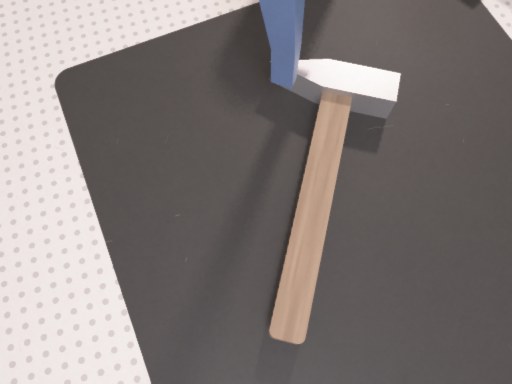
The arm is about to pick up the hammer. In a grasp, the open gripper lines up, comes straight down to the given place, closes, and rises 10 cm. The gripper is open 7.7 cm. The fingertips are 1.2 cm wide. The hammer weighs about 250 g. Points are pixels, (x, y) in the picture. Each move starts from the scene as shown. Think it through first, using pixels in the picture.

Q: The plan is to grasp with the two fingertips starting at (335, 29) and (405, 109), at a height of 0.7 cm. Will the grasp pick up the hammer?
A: Way in: clear.
The fingers overlap it by 1.4 cm from their tips.
They only catch its edge, so the first finger pushes it aside.
Answer: No

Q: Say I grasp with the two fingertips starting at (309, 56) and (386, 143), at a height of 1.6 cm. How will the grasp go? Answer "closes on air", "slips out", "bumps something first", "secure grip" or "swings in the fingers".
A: Way in: clear.
The fingers overlap it by 0.5 cm from their tips.
Width at the pads: 3.4 cm
Once gripped, the pads press on it about 5° from head-on.
Weight: about 250 g
Center of mass: (340, 98), 1.3 cm horizontally from the middle of where it's gripped
The pads can hold that.
Answer: secure grip

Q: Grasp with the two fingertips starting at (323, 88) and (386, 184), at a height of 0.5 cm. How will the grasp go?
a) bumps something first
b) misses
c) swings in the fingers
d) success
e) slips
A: Way in: a finger hits the hammer at (319, 77).
Answer: a
